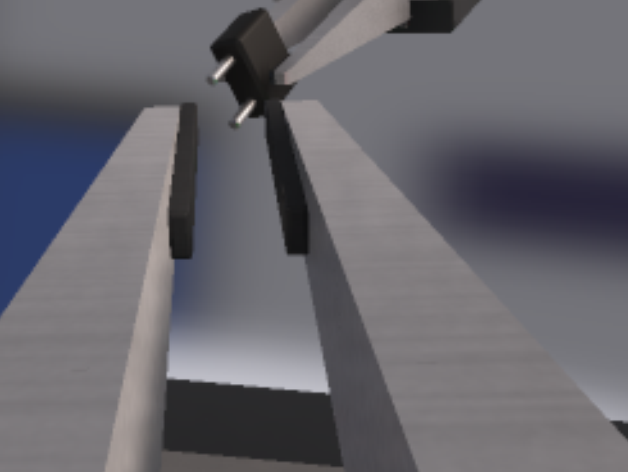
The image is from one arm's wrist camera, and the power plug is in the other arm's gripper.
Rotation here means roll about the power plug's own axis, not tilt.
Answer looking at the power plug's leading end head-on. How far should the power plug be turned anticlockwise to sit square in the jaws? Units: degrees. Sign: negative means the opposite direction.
-14.8
